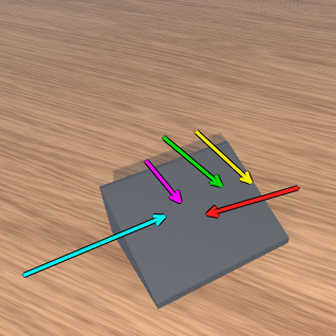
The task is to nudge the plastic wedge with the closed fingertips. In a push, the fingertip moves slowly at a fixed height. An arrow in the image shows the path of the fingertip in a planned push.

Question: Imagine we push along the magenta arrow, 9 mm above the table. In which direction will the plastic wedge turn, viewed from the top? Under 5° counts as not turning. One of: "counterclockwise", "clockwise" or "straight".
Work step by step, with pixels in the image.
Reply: The push goes from (146, 161) to (179, 201).
In the image, it goes mostly down.
The center of mass is at (189, 213).
The push's line passes through the center of mass.
Pushing down, through the center of mass, slides it with almost no turn.
Answer: straight
